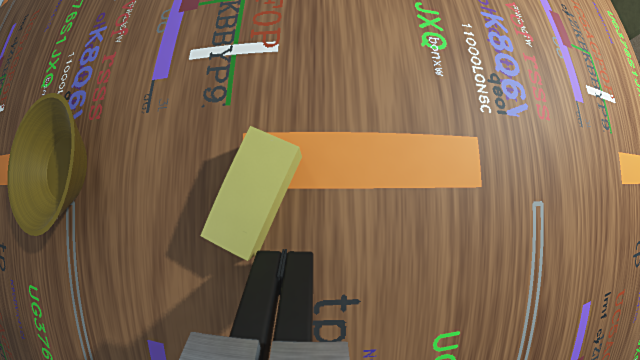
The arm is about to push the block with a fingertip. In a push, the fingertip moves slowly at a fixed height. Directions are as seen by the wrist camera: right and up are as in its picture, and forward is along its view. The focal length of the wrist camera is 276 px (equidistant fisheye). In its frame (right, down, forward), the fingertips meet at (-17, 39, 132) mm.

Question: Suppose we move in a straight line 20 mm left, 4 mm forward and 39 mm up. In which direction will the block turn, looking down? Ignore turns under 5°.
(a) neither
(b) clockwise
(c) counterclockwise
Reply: b

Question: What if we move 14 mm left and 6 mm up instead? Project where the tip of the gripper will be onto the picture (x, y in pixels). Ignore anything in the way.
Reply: (257, 247)
